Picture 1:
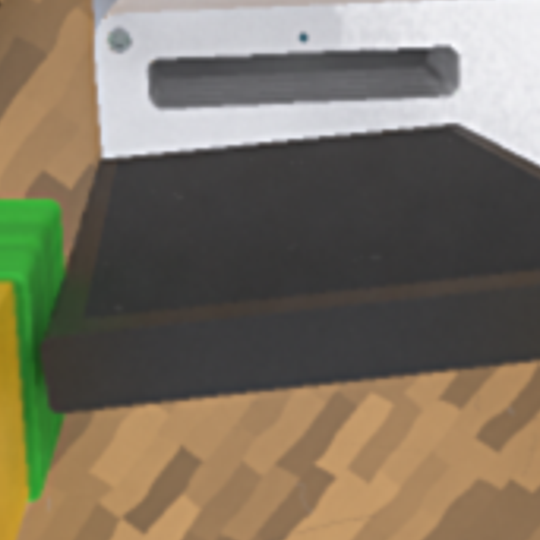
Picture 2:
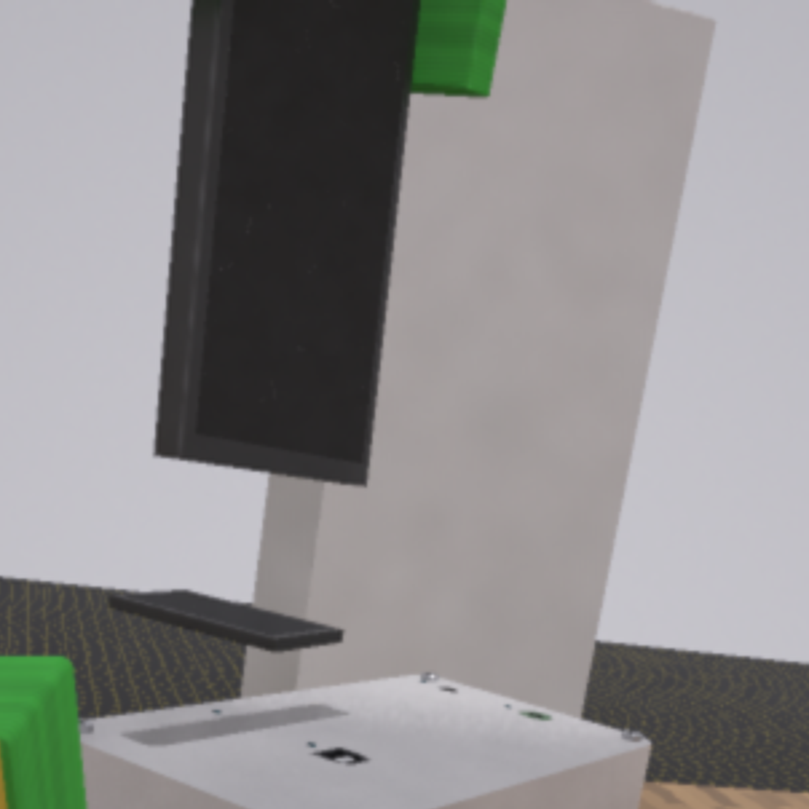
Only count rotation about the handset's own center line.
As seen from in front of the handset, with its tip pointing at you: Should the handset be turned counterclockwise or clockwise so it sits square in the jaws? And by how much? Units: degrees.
5 deg counterclockwise
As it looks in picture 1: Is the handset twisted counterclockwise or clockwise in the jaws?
Counterclockwise
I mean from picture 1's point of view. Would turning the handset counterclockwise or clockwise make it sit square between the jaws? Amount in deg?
5 deg clockwise
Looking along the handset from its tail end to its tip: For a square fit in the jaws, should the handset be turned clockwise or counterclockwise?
Clockwise
